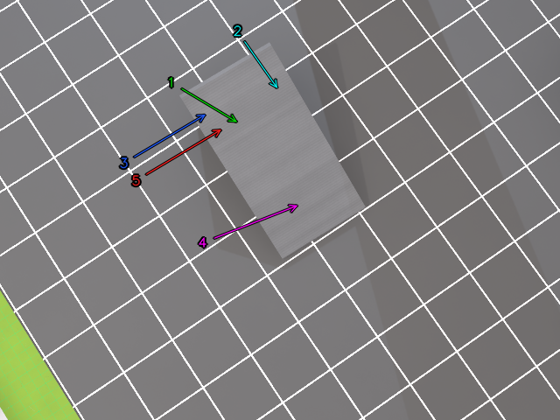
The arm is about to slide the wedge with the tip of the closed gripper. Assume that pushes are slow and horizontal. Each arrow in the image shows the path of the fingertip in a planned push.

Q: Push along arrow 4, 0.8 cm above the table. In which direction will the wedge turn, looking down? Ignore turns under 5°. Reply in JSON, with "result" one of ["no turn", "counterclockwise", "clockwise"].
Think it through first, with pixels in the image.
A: The push goes from [214, 238] to [296, 205].
In the image, it goes mostly right.
The center of mass is at [264, 136].
The push's line passes below the center of mass.
Pushing right, below the center of mass, turns it counterclockwise.
Answer: {"result": "counterclockwise"}
